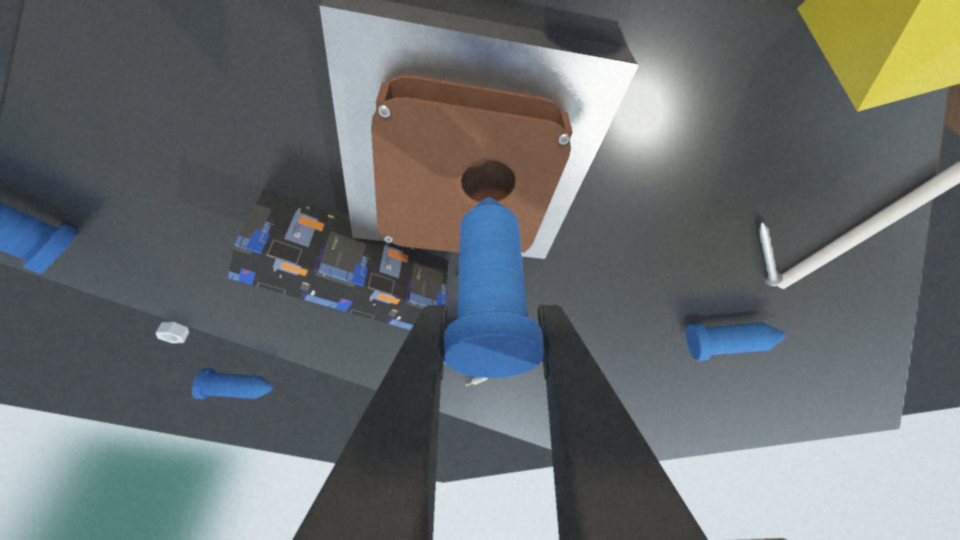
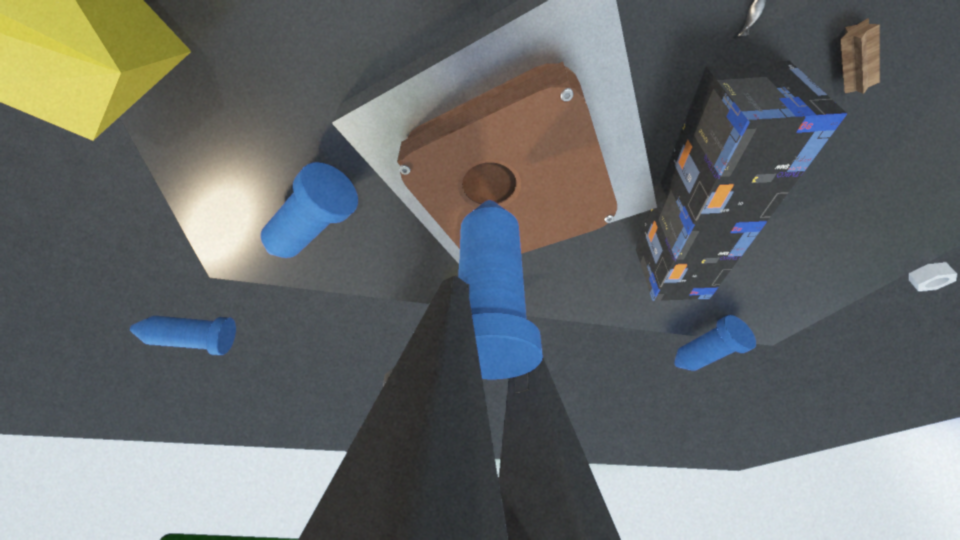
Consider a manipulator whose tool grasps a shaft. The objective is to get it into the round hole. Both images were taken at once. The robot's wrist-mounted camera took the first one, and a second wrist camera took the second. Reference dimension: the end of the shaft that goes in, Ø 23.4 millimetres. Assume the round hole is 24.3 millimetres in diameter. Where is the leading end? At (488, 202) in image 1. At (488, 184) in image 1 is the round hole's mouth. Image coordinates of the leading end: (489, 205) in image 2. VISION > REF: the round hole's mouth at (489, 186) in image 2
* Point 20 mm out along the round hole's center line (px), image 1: (489, 216)
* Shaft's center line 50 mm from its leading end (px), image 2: (491, 304)
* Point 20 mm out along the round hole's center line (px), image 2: (490, 218)
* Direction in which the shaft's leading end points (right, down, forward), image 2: [0.00, -0.79, 0.61]
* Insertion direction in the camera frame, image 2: [0.00, -0.79, 0.61]
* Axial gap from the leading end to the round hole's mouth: 12.0 mm
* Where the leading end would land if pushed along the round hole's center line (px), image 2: (489, 186)
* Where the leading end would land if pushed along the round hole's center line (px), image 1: (488, 183)
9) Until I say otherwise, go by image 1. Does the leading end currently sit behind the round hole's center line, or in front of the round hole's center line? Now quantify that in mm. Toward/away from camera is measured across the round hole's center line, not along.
In front, 0.2 mm
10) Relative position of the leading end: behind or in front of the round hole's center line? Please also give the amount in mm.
In front, 0.2 mm
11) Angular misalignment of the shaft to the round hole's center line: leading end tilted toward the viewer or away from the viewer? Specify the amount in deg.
0°
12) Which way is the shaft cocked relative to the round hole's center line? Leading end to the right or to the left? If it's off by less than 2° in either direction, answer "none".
none
